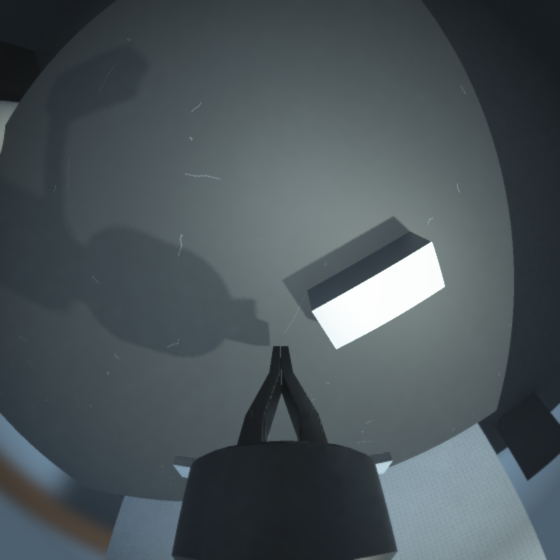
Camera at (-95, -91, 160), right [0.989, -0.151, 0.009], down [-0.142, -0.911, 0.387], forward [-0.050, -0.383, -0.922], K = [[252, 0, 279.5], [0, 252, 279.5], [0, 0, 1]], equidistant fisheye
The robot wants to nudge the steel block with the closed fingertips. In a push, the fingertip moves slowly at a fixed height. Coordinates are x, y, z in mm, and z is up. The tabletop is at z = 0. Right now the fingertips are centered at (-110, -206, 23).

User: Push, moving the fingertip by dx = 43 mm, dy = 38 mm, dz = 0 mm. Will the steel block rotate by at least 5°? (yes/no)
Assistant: yes
